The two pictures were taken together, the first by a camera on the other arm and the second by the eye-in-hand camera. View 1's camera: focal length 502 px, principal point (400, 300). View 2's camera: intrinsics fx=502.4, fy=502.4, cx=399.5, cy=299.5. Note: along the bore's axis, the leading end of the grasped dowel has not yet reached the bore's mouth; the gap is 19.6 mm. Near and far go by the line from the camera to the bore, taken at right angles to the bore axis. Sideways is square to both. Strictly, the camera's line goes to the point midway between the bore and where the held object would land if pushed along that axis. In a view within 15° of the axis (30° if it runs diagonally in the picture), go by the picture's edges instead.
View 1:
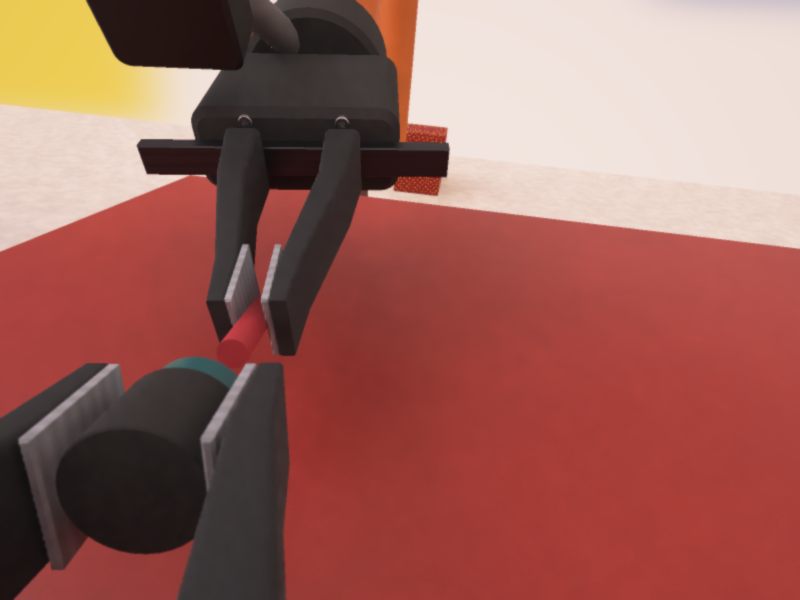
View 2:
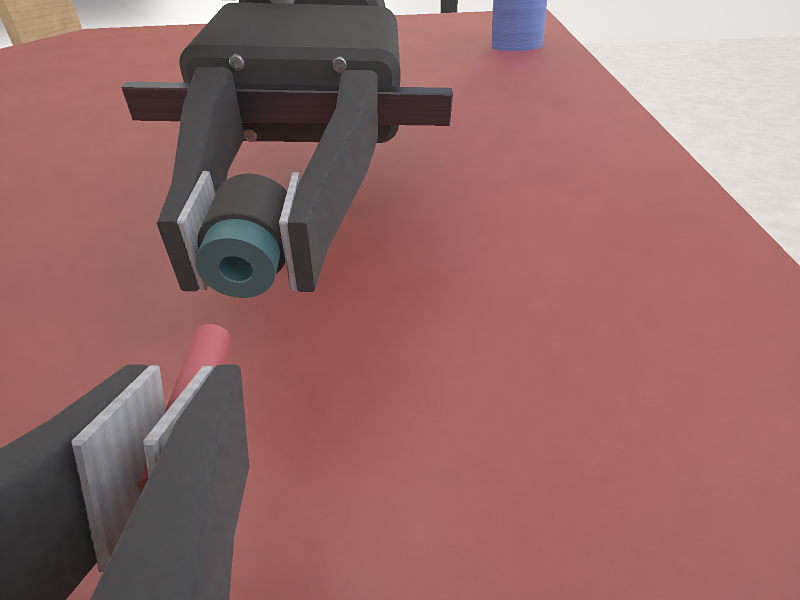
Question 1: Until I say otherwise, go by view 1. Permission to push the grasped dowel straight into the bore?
Yes. It's lined up and straight, so slide it straight in.
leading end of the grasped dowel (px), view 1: (232, 353)
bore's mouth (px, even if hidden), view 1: (199, 400)
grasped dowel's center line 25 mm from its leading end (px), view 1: (260, 314)
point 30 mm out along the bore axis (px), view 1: (245, 335)
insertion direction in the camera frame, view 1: [0.03, 0.31, -0.95]
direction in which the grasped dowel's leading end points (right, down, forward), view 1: [0.03, 0.31, -0.95]
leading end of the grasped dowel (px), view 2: (213, 336)
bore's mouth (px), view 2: (235, 269)
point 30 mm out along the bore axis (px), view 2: (198, 381)
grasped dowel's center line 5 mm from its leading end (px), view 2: (206, 356)
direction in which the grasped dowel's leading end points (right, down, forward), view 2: [-0.02, -0.69, 0.73]
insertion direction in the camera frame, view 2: [-0.02, -0.69, 0.73]
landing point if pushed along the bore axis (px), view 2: (235, 269)
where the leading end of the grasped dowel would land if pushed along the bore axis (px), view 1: (199, 400)
